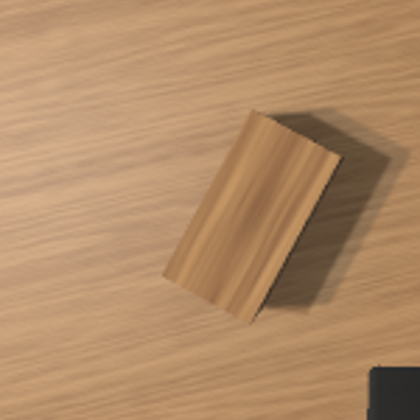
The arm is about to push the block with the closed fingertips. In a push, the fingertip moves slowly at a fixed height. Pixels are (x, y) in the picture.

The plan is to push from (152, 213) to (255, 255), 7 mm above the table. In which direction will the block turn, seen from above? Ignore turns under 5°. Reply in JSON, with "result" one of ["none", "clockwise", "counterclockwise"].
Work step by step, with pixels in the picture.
In the picture, it goes mostly right.
The center of mass is at (257, 213). Projected to the push's height, it's at (261, 212).
The push's line passes below the center of mass.
Pushing right, below the center of mass, turns it counterclockwise.
Answer: {"result": "counterclockwise"}
